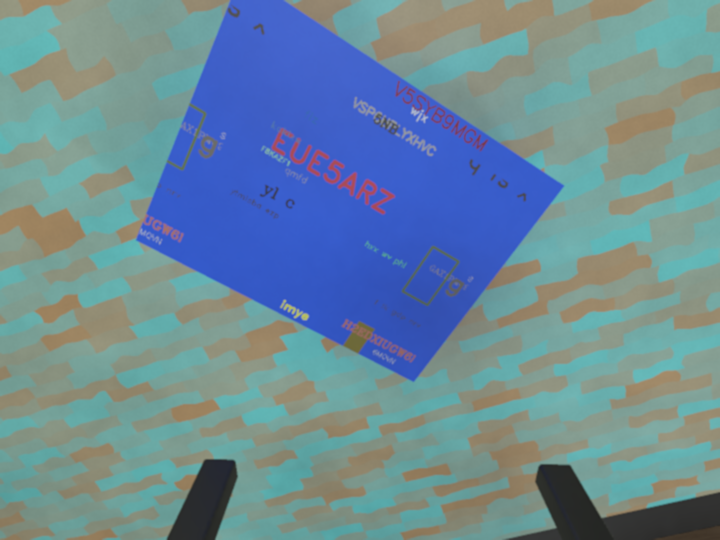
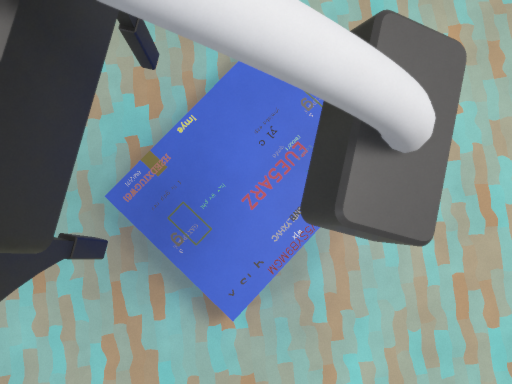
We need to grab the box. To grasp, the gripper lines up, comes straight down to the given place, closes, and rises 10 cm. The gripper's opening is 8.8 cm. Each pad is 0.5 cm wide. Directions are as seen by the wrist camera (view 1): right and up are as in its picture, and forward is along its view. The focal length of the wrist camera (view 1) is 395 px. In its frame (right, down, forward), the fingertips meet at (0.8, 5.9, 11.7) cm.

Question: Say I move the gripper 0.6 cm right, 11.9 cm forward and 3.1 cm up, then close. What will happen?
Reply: It slips out as the fingers close.

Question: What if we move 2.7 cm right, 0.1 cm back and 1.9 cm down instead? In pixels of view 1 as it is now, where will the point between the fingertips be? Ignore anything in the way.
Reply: (478, 536)
